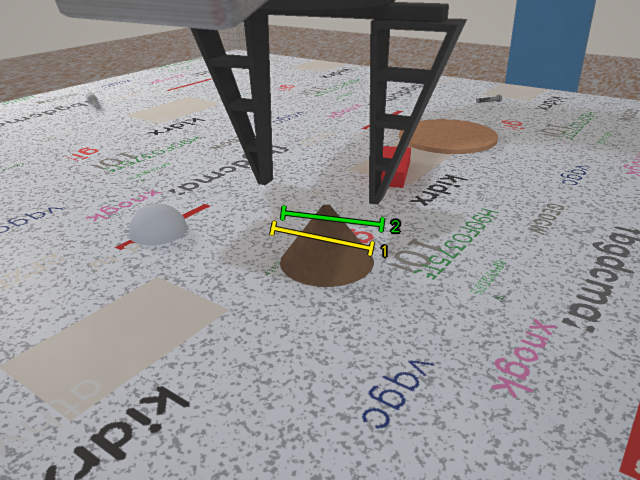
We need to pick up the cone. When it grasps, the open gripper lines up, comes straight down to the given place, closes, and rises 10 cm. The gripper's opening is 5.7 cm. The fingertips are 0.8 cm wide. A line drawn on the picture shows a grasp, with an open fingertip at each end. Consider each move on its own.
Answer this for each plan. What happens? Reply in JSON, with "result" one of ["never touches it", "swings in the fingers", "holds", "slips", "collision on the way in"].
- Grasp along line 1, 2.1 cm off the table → {"result": "slips"}
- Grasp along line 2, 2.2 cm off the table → {"result": "slips"}
